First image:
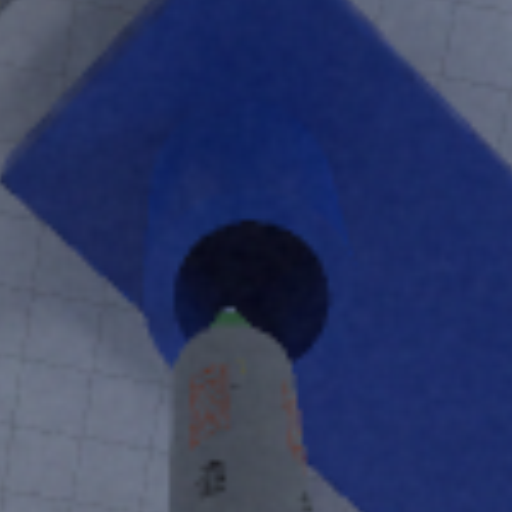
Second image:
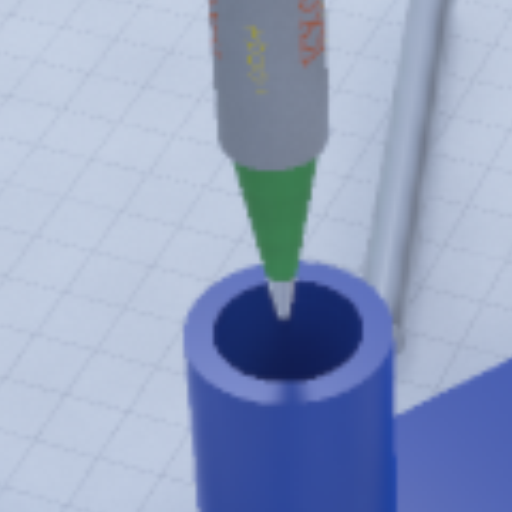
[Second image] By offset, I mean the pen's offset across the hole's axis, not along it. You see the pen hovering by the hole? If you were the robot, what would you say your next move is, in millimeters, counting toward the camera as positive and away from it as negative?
-2 mm
